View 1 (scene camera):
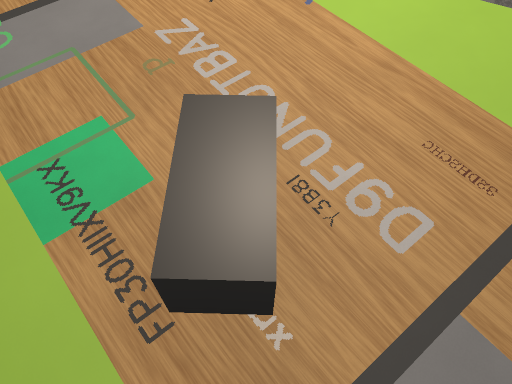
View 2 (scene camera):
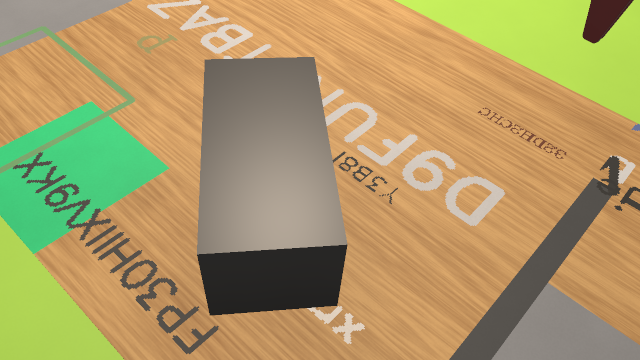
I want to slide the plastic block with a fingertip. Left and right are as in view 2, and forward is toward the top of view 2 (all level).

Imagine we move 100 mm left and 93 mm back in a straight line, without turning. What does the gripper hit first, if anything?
Nothing
